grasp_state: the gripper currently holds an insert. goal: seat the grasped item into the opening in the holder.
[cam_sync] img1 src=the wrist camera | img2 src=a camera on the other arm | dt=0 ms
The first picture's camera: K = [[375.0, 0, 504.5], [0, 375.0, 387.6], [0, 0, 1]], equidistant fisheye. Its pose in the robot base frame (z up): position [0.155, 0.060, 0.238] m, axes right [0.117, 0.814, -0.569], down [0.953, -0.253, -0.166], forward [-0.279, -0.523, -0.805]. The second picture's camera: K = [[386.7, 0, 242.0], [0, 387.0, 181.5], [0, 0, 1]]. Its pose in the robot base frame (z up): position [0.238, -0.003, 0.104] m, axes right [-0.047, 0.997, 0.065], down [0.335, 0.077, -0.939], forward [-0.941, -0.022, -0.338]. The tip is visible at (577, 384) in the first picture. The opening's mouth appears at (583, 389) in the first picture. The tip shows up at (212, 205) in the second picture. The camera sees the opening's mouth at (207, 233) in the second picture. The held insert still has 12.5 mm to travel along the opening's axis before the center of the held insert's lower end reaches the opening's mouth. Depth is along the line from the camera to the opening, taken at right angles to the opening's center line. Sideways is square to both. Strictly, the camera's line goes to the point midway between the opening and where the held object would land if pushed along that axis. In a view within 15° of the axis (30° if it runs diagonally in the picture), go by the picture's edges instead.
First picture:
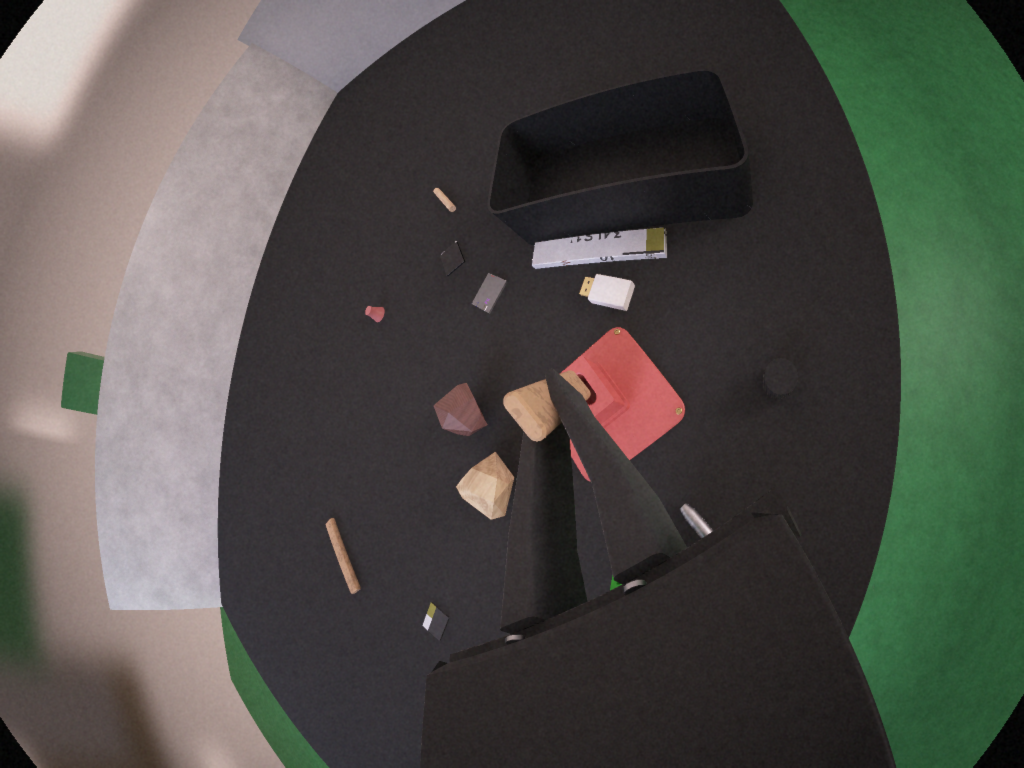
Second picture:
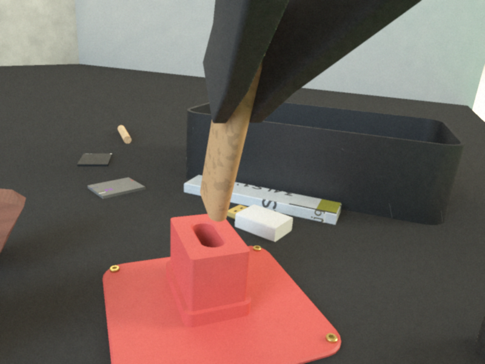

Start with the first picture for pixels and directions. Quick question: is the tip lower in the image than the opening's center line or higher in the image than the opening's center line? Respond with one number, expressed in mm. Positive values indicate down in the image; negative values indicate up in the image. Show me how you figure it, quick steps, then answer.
Tip at (577, 384), opening at (583, 389)
Gap along the axis ≈ 12.5 mm
Pushed straight in, it lands at (585, 388)
Its miss has a component of 1.4 px up in the image
Scale that way ≈ 1.65 px/mm
Offset = 1.4 / 1.65 = 0.8 mm
Answer: -0.8
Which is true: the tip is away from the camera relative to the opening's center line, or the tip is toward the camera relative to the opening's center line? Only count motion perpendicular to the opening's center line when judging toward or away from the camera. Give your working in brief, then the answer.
The first picture: tip at (577, 384), opening at (583, 389)
The second picture: tip at (212, 205), opening at (207, 233)
Let g be the gap along the axis, d the offset away from the first picture's camera, and s the offset downward in the first picture
s ≈ -0.9 mm
In the first picture it looks 4.1 mm out along the axis: 0.42 g + 0.91 d = 4.1
In the second picture it looks 10.9 mm out along the axis: 0.89 g + 0.31 d - 0.34 s = 10.9
Solving: g = 12.3 mm, d = -1.2 mm
Answer: Toward
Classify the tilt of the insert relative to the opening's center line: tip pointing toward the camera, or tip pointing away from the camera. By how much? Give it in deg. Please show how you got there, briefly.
Tip at (577, 384)
50 mm back along its center line: (556, 397)
If it were straight, that would be at (534, 366)
The difference has a component of 29.2 px toward the camera
At about 1.88 px/mm, that's 29.2 / 1.88 = 15.5 mm
Its rear end leans asin(15.5 / 50) = 18° that way, so its tip points away from the camera
Answer: 18° away
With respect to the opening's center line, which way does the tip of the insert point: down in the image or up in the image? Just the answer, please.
Up
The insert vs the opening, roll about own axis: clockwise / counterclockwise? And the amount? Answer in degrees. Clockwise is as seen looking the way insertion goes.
0°
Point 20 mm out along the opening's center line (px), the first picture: (569, 383)
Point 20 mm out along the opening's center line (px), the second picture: (209, 187)
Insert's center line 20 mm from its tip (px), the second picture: (220, 166)
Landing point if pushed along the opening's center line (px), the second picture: (211, 233)
